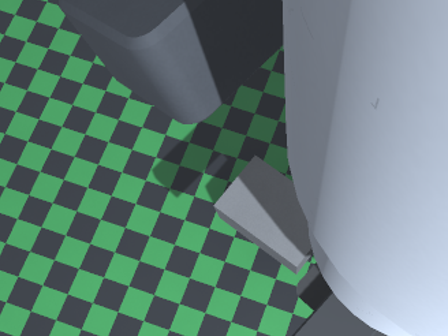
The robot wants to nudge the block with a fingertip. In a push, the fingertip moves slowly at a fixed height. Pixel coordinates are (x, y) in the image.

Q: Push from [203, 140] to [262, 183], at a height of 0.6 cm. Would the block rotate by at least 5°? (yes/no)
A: yes

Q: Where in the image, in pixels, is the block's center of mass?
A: [276, 215]
